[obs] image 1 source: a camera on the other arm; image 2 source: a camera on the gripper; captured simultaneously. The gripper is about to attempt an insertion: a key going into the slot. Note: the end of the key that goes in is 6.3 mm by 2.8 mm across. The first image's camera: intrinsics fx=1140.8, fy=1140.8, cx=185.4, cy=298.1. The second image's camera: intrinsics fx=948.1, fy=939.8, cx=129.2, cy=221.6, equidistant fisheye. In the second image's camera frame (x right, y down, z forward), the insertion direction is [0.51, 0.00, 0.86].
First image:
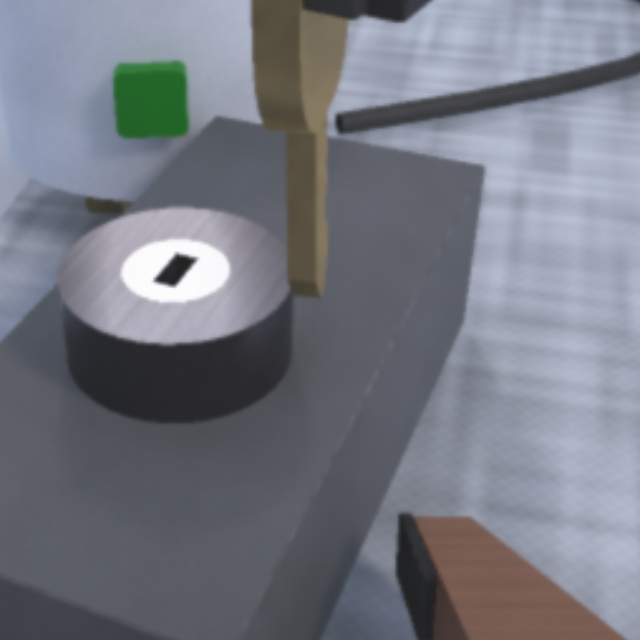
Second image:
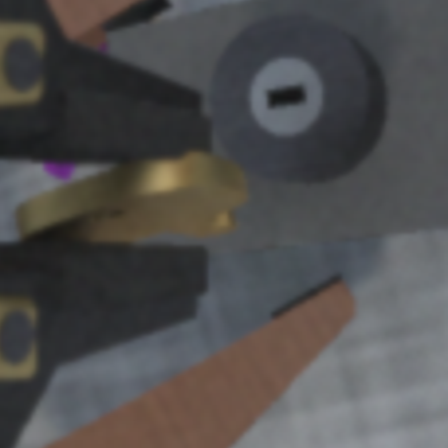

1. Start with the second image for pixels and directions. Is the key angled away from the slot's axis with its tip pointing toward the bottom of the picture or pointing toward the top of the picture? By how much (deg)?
5° down
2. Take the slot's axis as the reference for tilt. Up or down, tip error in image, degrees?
Down 5°
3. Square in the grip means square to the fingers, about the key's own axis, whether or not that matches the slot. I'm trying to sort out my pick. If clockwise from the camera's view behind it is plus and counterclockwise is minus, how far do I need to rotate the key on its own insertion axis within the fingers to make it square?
18°
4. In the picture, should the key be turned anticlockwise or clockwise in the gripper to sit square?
clockwise
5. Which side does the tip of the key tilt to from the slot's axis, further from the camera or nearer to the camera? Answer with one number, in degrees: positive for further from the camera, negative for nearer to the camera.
4
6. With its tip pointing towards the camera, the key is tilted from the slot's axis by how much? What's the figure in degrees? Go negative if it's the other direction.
-4
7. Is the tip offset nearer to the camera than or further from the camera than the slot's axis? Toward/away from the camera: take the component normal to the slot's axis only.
Further
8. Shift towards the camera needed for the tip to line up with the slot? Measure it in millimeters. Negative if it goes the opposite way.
3.6
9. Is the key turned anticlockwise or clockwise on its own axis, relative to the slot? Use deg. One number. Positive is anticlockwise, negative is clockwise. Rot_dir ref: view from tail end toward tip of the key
10
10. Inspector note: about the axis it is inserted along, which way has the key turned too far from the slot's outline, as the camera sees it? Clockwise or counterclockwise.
counterclockwise
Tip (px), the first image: (308, 292)
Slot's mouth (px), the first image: (175, 270)
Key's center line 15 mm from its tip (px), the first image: (307, 150)
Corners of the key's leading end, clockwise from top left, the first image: (296, 286), (323, 288), (320, 298), (292, 295)
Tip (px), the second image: (225, 224)
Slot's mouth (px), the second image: (286, 96)
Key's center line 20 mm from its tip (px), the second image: (172, 213)
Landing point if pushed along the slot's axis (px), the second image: (247, 223)
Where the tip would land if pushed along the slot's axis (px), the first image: (305, 358)
